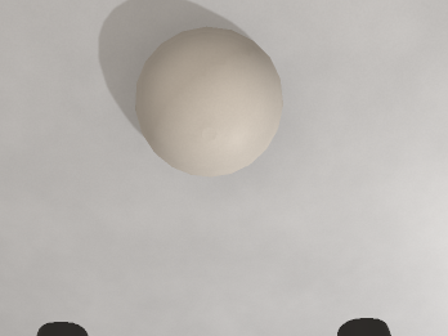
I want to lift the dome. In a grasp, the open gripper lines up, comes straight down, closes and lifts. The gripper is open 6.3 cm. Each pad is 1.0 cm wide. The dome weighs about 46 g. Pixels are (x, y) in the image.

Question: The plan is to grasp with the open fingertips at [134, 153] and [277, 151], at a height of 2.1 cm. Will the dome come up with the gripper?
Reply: No
